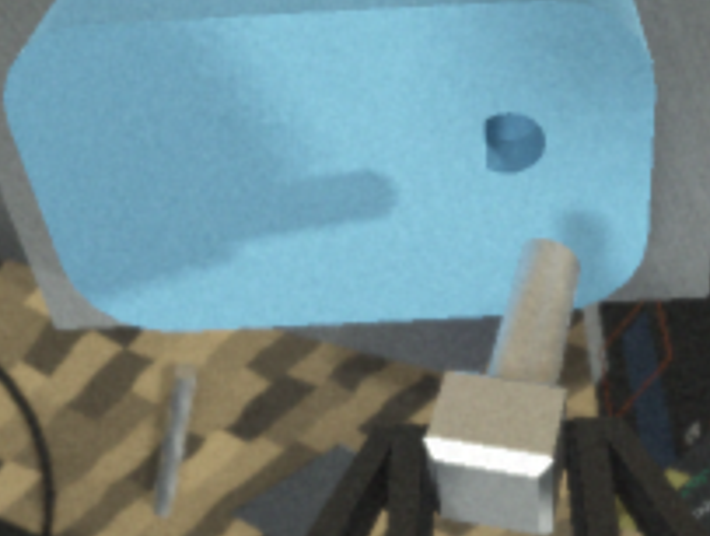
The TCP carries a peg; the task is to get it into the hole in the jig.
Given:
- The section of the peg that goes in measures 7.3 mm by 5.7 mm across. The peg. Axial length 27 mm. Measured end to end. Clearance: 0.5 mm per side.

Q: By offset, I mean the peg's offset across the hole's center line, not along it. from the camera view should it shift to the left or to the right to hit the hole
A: to the left

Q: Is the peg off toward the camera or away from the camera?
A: away from the camera

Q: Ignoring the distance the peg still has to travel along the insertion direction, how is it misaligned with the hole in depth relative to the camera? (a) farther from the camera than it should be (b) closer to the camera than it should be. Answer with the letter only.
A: a

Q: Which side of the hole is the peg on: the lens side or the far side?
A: the far side

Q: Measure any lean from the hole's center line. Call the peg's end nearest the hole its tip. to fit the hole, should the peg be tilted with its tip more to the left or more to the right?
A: left

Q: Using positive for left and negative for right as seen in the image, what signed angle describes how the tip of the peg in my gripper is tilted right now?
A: -14°

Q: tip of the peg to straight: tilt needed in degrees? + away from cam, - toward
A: +2°

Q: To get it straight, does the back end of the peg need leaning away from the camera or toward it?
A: Toward the camera
